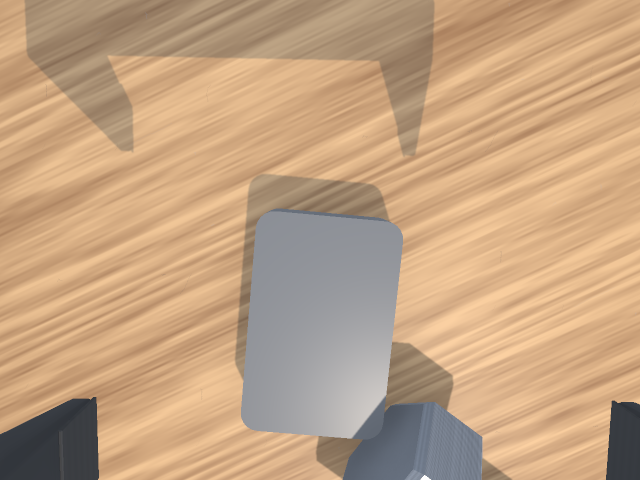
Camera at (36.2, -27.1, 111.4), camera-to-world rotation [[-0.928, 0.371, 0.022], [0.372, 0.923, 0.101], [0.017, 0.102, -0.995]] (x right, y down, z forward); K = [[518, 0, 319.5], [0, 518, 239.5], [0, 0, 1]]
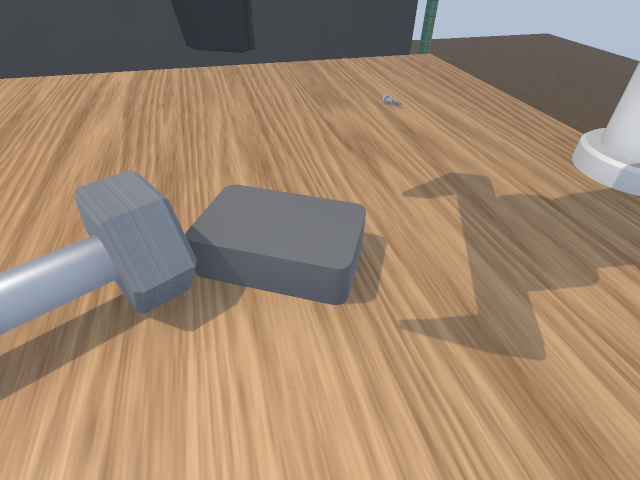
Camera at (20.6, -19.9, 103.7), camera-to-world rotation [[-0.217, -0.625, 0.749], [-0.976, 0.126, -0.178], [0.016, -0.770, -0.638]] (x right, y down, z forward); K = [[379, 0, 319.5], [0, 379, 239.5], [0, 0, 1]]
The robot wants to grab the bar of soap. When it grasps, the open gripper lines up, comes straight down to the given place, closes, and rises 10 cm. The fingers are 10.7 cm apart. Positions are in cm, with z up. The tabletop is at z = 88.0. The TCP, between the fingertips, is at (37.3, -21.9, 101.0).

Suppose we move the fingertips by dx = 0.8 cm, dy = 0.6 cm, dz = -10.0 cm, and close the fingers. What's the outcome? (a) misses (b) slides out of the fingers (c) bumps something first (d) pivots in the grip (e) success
a
